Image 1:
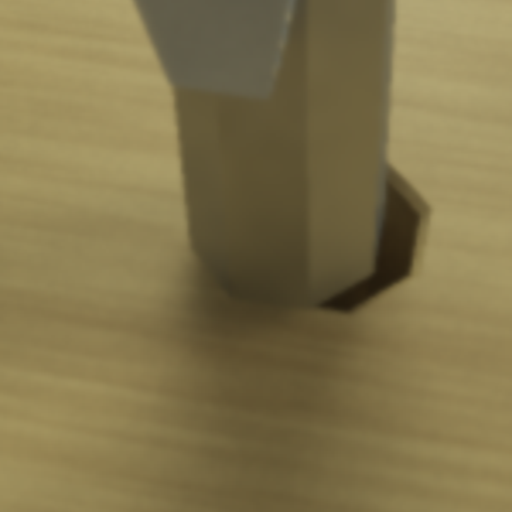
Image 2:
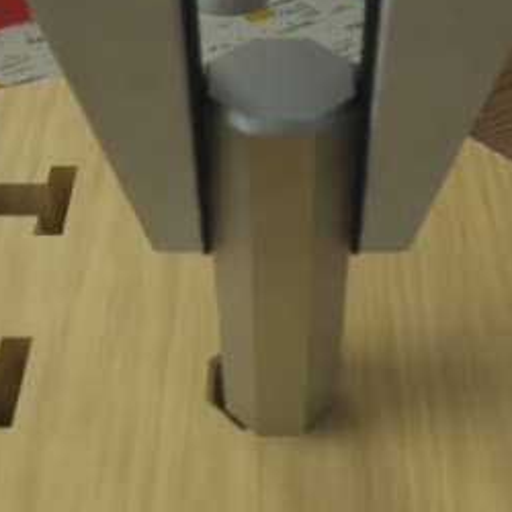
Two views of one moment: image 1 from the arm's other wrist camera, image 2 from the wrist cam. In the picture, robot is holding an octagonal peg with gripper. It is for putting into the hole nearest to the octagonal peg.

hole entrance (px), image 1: (324, 224)
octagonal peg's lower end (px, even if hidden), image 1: (287, 235)
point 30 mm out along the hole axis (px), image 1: (332, 7)
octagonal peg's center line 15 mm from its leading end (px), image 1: (285, 136)
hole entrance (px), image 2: (267, 380)
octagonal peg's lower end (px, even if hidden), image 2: (280, 394)
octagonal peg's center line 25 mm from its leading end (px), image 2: (281, 291)
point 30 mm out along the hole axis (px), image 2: (265, 250)
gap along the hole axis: 0 mm
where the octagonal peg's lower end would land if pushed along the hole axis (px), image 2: (280, 395)
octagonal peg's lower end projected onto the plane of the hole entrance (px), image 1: (287, 237)

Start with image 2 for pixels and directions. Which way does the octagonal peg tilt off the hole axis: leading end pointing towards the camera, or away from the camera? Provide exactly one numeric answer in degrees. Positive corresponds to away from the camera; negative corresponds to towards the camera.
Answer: 1

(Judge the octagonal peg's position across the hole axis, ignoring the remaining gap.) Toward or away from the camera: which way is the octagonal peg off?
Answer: Toward the camera

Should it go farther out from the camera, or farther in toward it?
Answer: Farther out from the camera, 3 mm.

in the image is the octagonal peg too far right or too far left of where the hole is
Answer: too far right
